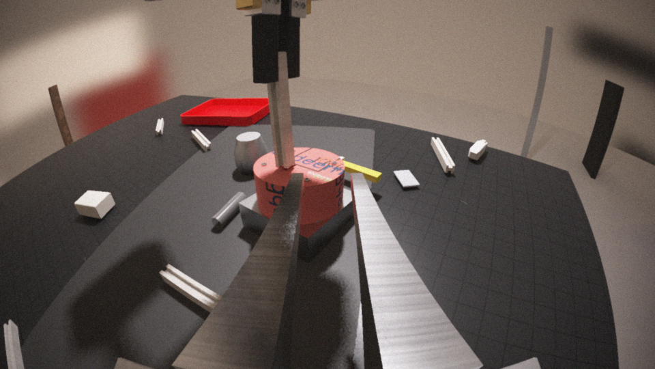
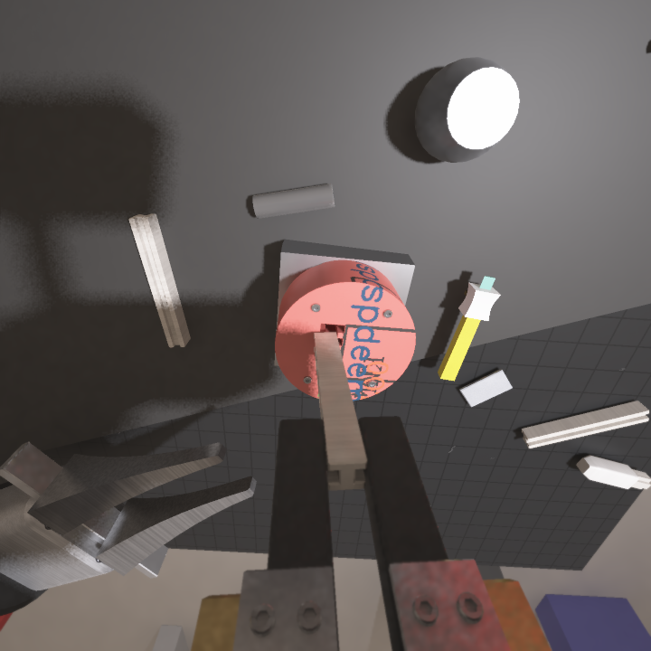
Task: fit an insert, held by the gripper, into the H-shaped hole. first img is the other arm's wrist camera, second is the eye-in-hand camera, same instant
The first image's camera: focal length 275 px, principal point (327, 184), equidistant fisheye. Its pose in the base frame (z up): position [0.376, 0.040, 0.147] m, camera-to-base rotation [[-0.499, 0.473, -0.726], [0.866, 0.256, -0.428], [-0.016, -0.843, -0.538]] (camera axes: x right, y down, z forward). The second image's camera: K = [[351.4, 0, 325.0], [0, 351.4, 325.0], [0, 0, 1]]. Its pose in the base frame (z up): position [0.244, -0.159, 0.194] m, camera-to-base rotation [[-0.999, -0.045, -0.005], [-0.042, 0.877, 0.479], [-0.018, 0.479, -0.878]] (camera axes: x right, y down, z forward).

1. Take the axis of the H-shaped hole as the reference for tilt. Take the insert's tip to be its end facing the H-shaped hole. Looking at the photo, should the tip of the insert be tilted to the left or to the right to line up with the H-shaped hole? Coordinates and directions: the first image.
To the left.
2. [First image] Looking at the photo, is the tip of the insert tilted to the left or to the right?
To the right.
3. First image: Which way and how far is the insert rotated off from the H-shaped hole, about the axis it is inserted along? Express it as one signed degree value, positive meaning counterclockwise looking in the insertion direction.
+6°
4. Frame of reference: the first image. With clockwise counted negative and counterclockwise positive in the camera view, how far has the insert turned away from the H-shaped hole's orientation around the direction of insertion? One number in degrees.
+6°
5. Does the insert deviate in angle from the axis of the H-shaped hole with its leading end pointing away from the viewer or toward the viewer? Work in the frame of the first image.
Toward
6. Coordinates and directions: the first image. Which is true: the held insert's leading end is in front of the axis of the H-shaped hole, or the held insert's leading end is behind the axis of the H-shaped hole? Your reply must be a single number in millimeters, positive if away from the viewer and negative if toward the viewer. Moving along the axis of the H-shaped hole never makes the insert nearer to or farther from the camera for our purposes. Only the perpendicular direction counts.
-4
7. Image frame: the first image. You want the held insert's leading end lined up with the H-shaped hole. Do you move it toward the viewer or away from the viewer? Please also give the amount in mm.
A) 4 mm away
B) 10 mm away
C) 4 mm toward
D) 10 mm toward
A
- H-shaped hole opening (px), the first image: (285, 165)
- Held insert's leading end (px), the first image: (285, 165)
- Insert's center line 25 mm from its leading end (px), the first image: (282, 131)
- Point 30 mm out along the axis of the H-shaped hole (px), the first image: (284, 126)
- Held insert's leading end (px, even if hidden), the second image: (325, 341)
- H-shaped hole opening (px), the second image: (331, 335)
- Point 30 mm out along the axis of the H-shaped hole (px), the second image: (336, 373)
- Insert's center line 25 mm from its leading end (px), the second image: (329, 369)
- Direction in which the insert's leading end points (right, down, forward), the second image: [-0.08, -0.41, 0.91]
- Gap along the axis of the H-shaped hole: 2 mm
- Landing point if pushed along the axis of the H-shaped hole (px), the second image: (324, 339)
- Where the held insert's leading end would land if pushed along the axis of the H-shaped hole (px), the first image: (285, 167)
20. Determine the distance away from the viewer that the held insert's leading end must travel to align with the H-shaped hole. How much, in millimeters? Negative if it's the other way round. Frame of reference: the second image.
-2
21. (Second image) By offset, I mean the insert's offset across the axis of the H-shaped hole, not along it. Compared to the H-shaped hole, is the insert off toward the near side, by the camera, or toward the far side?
Toward the far side, 2 mm.
